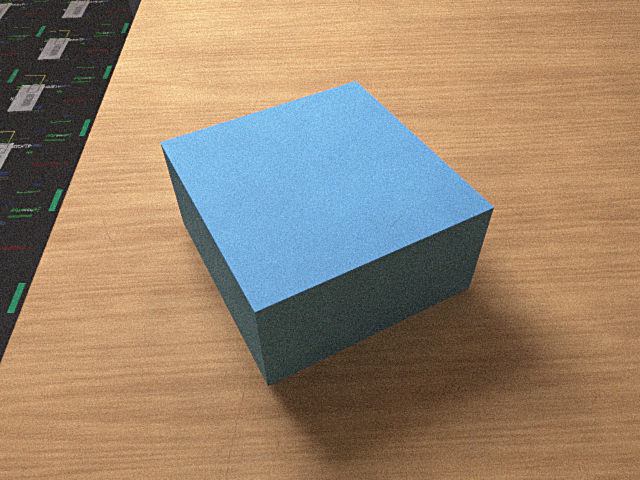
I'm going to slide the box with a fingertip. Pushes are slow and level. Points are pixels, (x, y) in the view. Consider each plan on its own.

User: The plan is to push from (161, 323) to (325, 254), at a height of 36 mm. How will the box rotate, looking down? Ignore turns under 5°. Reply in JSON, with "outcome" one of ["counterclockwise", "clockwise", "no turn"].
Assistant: {"outcome": "counterclockwise"}

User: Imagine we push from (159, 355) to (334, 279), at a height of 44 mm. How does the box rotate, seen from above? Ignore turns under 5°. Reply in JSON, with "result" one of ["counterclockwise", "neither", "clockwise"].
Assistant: {"result": "counterclockwise"}

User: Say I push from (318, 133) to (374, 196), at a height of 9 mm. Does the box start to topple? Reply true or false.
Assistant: false
